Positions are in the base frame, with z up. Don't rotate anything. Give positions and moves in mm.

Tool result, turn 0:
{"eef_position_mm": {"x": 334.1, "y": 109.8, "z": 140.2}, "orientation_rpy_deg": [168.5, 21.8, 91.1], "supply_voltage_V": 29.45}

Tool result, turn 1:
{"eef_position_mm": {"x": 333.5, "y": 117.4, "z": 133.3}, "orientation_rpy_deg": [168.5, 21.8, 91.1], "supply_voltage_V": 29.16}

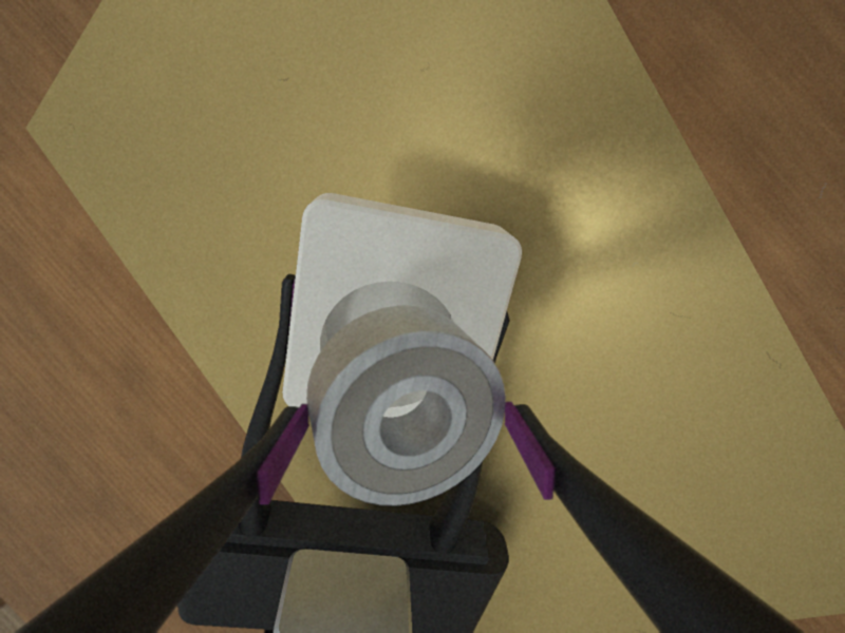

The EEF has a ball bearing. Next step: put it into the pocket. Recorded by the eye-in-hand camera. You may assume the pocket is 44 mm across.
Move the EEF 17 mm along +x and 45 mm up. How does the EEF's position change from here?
{"x": 17.0, "y": 0.0, "z": 45.0}
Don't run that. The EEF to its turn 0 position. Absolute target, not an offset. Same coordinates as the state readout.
{"x": 334.1, "y": 109.8, "z": 140.2}
